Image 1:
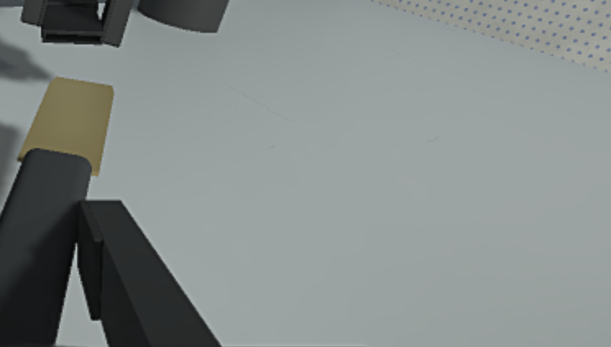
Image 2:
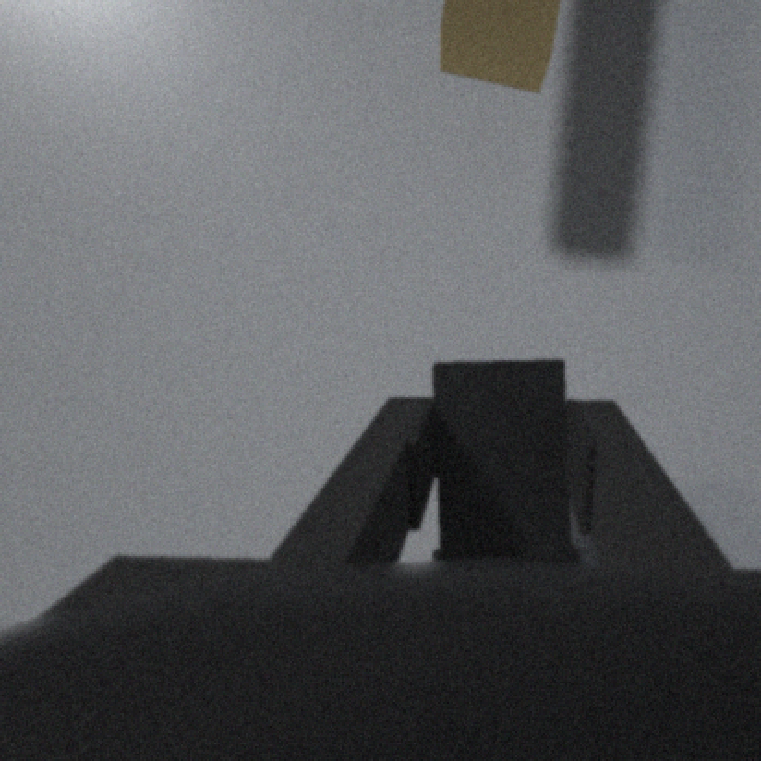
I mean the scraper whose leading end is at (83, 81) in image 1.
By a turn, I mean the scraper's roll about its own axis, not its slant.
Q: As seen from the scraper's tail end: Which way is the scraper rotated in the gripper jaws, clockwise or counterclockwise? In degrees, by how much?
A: clockwise, 6 degrees
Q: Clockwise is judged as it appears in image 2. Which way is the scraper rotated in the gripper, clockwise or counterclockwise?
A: counterclockwise
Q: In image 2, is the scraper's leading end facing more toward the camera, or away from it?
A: toward
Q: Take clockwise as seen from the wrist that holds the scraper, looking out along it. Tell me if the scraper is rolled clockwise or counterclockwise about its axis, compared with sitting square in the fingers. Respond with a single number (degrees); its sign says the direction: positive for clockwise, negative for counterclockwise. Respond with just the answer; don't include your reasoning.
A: 6
